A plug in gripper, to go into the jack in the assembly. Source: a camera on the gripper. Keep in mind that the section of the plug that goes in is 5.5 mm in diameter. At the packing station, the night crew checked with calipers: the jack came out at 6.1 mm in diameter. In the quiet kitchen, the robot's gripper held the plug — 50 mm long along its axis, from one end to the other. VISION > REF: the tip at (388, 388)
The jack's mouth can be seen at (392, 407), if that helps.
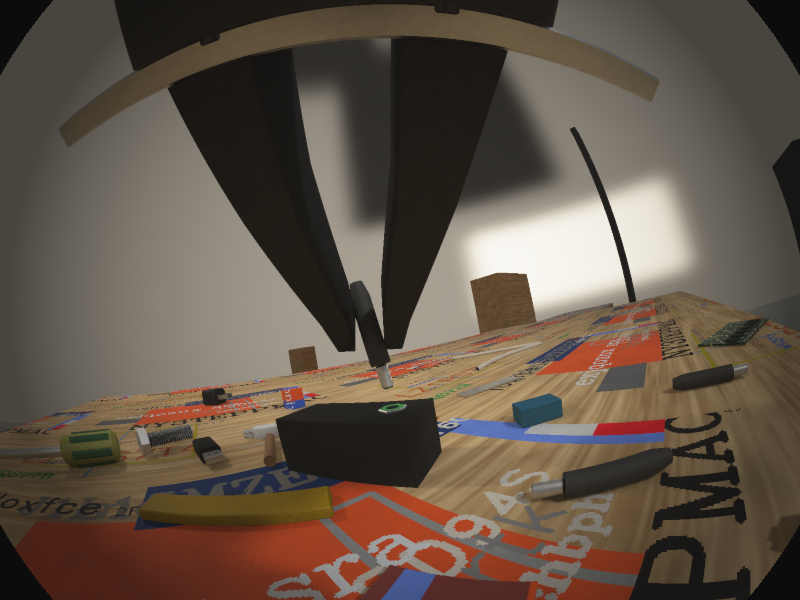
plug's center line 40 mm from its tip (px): (361, 302)
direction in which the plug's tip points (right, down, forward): [0.31, 0.94, -0.16]
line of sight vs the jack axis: 76.1 degrees
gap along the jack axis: 10 mm
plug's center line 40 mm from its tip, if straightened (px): (373, 299)
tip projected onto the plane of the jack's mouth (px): (392, 408)

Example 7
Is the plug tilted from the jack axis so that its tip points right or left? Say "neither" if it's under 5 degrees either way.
right

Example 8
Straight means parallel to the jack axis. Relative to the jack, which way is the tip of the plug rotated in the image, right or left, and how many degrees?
Right, 8.0 degrees

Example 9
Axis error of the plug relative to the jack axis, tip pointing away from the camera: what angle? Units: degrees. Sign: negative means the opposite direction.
-3.3

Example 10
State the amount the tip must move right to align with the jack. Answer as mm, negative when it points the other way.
0
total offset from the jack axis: 2 mm
